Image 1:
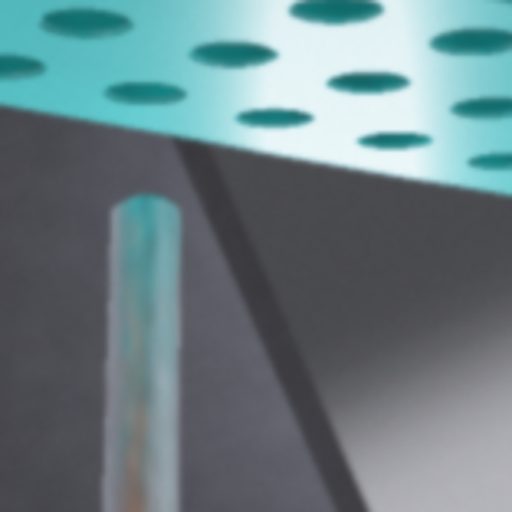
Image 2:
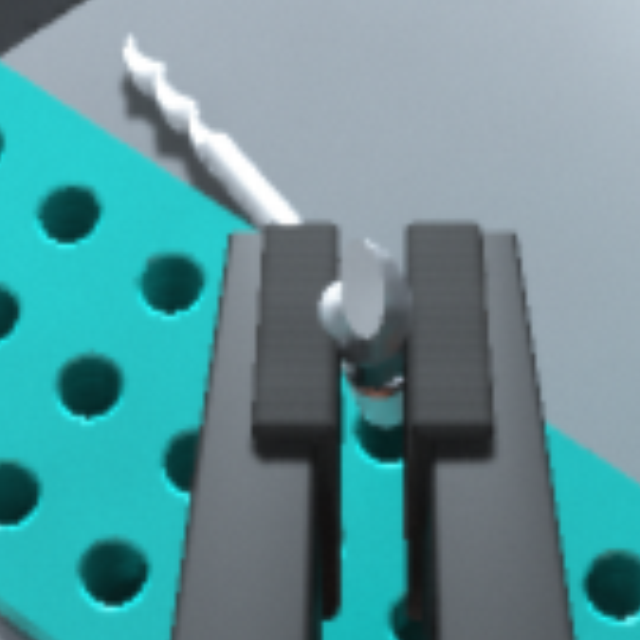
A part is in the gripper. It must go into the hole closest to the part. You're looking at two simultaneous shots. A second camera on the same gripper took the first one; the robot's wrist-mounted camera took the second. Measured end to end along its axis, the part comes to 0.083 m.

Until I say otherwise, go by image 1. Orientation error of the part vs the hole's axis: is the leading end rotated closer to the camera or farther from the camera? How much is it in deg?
farther, 13°
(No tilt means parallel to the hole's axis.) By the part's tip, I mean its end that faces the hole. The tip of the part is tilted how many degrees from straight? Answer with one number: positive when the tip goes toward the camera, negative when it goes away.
-13°
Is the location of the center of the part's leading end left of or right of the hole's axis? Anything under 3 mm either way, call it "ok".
ok
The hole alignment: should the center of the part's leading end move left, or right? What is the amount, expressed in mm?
0 mm
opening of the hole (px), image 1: [144, 93]
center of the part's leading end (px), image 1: [146, 207]
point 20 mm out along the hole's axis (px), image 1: [139, 286]
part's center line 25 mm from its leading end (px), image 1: [142, 450]
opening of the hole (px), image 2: [389, 431]
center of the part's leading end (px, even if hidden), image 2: [386, 396]
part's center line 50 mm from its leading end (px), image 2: [374, 345]
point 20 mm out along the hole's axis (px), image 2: [391, 376]
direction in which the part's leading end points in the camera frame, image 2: [0.03, 0.11, 0.99]
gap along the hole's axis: 12 mm
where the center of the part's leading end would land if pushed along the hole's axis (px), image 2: [385, 428]
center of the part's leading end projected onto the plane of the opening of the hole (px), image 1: [149, 95]
